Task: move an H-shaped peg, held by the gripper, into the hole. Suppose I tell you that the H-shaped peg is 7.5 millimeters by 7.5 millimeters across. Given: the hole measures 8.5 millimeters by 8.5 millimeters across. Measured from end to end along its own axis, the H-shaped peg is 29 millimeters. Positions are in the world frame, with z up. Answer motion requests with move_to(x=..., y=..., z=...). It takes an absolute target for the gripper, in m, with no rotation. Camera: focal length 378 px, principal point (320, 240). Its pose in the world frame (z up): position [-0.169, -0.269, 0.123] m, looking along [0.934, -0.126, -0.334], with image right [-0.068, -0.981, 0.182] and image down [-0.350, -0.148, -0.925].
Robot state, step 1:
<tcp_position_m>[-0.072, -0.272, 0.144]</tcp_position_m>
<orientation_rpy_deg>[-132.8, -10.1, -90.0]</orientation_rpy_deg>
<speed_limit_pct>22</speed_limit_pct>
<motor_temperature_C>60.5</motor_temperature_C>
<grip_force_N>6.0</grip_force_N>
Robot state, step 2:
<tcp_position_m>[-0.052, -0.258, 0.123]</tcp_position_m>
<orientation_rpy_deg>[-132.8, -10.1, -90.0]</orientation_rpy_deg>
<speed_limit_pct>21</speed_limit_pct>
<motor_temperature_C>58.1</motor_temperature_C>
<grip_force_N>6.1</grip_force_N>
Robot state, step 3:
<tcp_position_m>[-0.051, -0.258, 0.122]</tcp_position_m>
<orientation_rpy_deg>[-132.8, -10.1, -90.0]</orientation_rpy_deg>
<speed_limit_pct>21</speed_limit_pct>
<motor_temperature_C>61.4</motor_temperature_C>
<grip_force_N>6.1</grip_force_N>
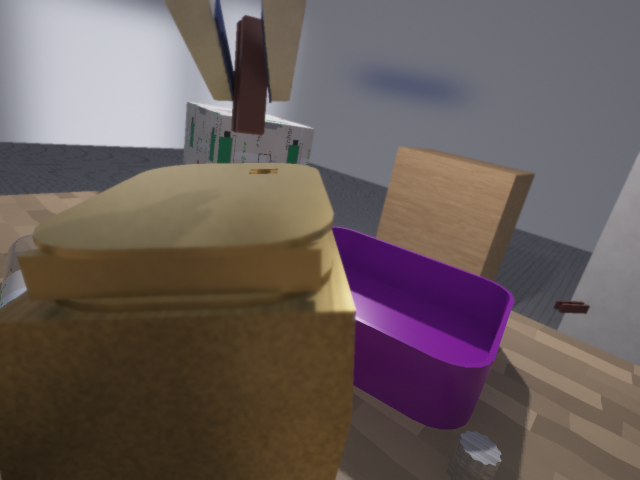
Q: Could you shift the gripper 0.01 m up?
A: move_to(x=-0.051, y=-0.258, z=0.132)

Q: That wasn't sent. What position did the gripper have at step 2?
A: [-0.052, -0.258, 0.123]

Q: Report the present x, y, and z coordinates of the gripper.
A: [-0.051, -0.258, 0.122]
